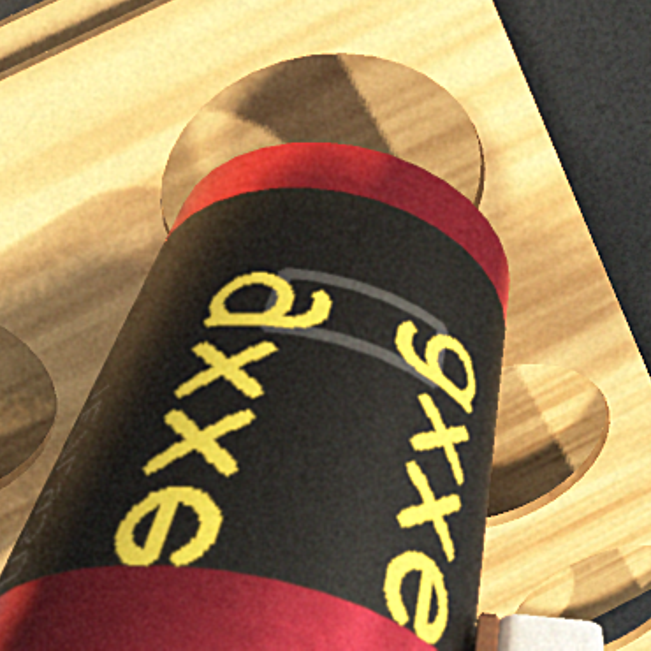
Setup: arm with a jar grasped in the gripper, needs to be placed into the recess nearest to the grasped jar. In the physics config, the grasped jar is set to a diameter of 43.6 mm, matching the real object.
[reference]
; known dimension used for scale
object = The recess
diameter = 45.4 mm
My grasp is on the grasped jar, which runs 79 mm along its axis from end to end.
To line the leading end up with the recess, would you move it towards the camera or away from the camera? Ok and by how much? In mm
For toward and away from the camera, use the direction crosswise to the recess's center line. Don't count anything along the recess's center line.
Towards, 1.3 mm

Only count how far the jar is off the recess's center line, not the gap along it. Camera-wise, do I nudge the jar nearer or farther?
nearer

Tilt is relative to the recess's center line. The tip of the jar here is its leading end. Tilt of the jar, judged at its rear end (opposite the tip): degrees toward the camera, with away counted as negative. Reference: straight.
-4°

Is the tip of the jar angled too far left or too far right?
Too far right

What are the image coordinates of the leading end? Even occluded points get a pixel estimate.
[347, 260]

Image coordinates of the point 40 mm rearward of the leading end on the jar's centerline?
[267, 544]

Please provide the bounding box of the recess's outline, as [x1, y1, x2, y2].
[161, 54, 484, 316]

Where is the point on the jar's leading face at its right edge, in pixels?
[495, 260]

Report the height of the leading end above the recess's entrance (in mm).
13.3 mm

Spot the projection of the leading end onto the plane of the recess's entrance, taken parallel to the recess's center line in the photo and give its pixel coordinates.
[332, 203]

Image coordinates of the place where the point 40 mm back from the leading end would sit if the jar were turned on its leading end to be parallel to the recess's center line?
[410, 507]

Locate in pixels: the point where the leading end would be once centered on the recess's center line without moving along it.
[346, 253]
